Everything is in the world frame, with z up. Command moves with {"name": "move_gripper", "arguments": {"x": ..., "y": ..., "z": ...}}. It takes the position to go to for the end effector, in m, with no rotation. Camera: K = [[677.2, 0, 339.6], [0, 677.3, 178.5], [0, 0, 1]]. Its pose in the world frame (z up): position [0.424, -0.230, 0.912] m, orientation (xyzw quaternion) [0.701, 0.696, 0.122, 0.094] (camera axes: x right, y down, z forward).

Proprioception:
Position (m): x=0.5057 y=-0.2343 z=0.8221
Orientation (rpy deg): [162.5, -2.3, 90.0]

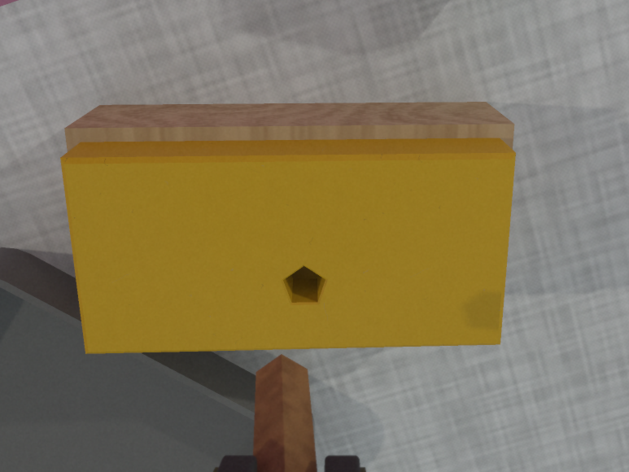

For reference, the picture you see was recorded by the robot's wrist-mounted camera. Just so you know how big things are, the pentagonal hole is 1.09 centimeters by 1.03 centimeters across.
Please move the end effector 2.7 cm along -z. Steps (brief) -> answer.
Now at x=0.5057 y=-0.2343 z=0.8221
Move by x=0.0000 y=0.0000 z=-0.0270
x: 0.5057 + 0.0000 = 0.5057
y: -0.2343 + 0.0000 = -0.2343
z: 0.8221 - 0.0270 = 0.7951
Answer: {"name": "move_gripper", "arguments": {"x": 0.5057, "y": -0.2343, "z": 0.7951}}
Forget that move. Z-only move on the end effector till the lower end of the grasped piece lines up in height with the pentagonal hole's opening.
{"name": "move_gripper", "arguments": {"x": 0.5057, "y": -0.2343, "z": 0.7858}}
